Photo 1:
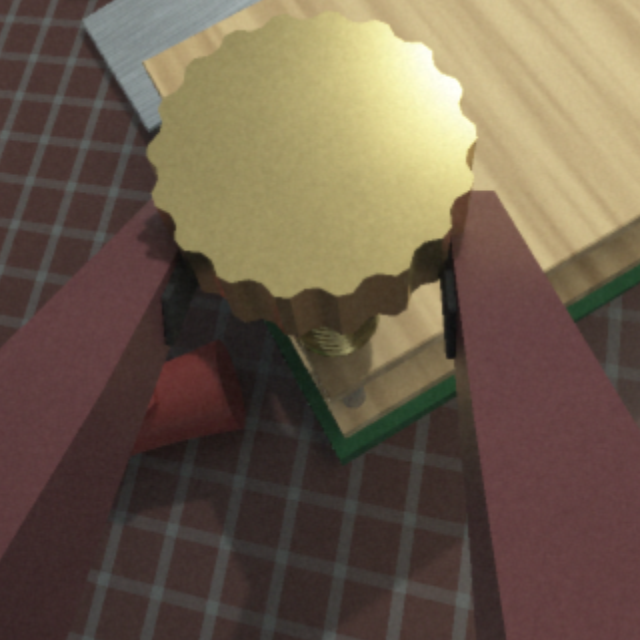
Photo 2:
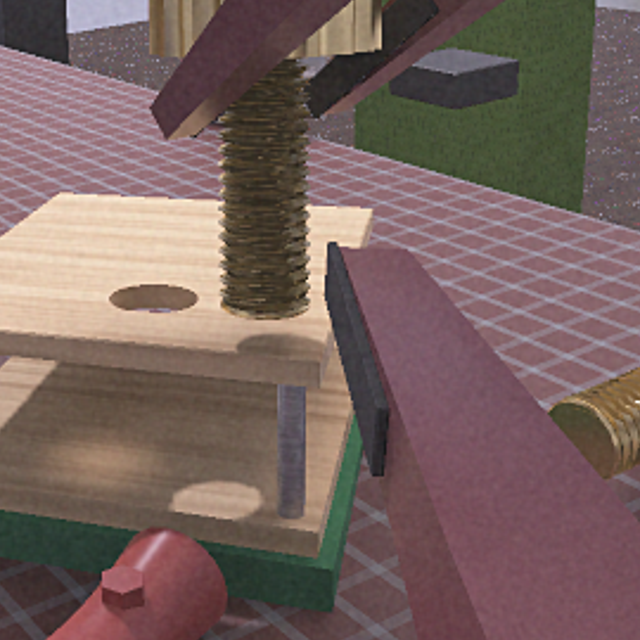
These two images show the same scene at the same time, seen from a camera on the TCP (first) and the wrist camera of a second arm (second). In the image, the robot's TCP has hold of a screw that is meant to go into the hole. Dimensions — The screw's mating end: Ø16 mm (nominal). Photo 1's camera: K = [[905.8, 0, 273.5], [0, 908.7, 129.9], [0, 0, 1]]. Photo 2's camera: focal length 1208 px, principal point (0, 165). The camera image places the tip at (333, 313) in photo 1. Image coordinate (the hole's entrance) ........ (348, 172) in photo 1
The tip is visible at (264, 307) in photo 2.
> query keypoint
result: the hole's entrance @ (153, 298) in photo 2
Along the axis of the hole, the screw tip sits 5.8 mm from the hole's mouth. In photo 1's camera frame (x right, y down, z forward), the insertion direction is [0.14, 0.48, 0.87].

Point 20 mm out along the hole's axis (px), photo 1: (339, 121)
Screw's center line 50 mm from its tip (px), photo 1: (313, 174)
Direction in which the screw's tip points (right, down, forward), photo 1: [0.11, 0.52, 0.85]
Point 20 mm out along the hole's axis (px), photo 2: (151, 199)
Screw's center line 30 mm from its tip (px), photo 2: (263, 139)
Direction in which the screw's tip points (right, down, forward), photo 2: [0.04, 0.99, 0.17]
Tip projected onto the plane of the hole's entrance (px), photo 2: (264, 338)
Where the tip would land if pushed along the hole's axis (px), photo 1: (336, 323)
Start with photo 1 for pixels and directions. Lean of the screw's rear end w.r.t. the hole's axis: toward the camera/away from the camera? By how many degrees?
Away, 2°
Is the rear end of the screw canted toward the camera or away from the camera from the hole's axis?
Away
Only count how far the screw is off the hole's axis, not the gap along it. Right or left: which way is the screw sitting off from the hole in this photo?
left
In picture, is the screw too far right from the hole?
No
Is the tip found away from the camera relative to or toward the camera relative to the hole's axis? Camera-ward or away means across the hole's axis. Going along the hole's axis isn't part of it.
Toward
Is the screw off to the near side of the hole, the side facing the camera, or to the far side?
near
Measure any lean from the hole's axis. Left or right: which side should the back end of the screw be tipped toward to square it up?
Left
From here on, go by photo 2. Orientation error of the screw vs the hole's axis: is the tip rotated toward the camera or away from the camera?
Toward
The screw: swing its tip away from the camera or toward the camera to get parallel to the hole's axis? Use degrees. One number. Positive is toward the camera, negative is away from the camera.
-3
